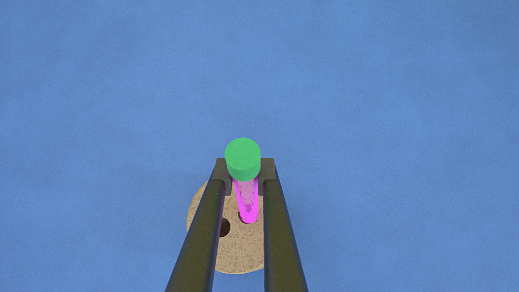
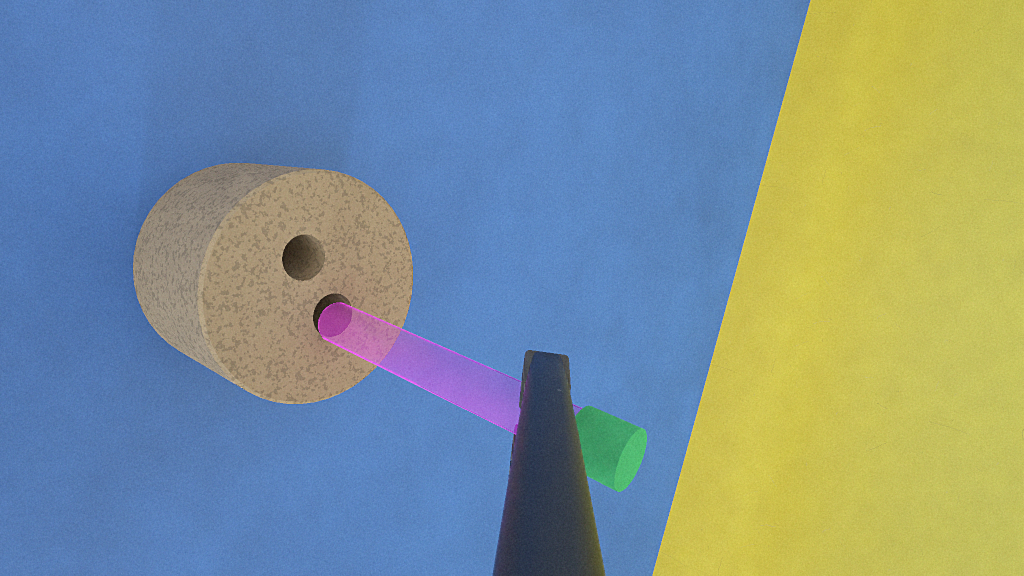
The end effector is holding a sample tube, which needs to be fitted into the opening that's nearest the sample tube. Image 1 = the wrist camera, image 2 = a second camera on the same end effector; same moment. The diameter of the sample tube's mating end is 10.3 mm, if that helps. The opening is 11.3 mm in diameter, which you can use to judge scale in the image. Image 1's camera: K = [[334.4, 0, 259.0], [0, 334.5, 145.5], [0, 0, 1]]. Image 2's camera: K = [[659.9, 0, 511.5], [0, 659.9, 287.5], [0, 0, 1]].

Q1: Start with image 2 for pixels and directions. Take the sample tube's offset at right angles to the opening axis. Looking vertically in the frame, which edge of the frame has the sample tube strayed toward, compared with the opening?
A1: The bottom edge
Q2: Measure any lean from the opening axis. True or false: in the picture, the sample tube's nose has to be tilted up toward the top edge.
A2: False
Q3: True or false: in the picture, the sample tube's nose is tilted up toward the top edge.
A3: True
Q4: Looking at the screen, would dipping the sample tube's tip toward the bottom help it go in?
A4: Yes
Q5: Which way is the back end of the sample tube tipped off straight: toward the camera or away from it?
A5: The back end is tipped away from the camera.
